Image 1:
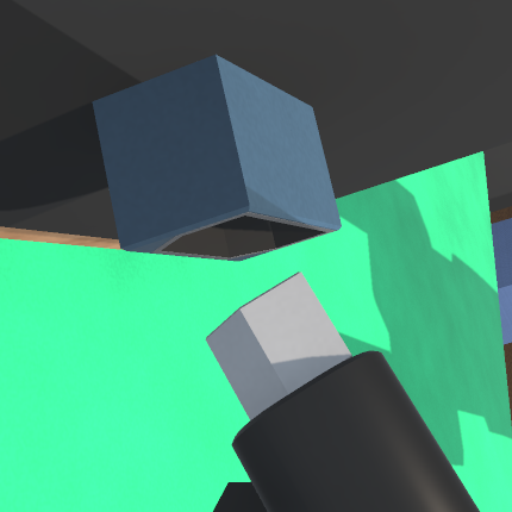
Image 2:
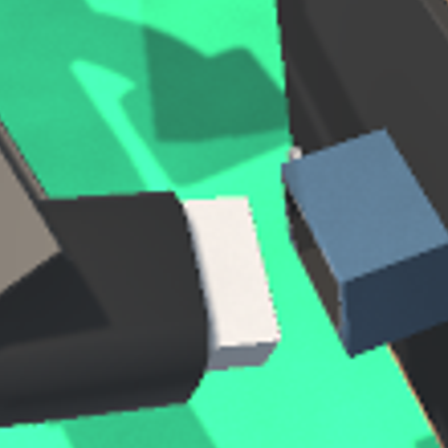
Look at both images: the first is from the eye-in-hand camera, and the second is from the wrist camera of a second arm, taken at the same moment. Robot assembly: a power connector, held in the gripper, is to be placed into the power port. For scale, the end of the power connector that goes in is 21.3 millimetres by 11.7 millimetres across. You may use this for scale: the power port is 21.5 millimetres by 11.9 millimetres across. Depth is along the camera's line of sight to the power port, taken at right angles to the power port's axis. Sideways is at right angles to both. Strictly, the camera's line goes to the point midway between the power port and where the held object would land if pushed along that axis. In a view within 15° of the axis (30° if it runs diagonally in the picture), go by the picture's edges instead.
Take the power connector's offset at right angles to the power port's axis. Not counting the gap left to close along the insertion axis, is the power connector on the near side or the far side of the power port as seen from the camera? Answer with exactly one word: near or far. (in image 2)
near
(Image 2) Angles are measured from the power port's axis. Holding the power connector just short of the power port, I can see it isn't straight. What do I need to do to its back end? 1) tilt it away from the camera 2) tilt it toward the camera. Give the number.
1
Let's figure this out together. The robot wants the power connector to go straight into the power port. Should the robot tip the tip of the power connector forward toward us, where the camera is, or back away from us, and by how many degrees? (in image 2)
Forward toward us, 14 degrees.
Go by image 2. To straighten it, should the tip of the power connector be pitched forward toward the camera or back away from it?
The tip should be pitched forward toward the camera.
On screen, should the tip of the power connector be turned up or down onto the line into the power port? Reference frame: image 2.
up
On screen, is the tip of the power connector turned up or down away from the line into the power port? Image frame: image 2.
down
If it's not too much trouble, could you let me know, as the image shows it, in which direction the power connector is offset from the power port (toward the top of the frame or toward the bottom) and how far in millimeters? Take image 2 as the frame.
Toward the bottom of the frame, 0.6 mm
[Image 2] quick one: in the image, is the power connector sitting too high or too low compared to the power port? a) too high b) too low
b
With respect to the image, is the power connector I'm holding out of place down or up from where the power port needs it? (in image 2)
down
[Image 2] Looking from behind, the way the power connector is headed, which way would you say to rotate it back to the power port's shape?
Counterclockwise.
